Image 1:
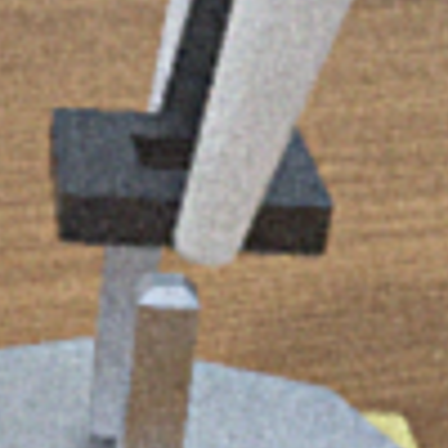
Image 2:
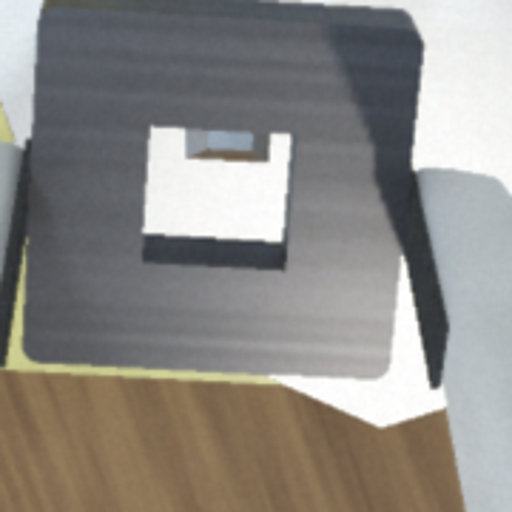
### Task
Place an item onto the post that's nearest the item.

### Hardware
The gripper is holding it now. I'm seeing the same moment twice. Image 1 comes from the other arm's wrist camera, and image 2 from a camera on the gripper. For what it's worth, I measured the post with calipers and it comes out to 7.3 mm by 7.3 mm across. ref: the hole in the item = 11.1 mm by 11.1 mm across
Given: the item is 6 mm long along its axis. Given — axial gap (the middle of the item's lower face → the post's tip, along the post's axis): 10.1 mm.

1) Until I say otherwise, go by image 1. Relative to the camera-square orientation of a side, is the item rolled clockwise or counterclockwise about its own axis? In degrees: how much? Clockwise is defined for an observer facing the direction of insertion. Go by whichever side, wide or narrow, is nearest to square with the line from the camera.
counterclockwise, 8°
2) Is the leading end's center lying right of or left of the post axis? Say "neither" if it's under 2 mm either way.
neither
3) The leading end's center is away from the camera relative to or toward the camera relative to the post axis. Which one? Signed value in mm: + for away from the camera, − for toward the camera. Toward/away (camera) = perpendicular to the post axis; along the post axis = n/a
-1.4
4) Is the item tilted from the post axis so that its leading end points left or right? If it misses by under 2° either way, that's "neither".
neither
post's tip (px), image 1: (168, 280)
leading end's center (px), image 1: (179, 202)
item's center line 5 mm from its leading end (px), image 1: (184, 160)
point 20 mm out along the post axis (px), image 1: (186, 114)
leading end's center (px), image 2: (217, 171)
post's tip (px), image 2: (231, 128)
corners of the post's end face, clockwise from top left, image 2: (210, 106), (255, 108), (251, 151), (207, 148)
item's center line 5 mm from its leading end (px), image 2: (218, 195)
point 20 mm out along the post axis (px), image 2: (240, 220)
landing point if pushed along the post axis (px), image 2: (214, 128)
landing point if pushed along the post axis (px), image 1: (170, 285)
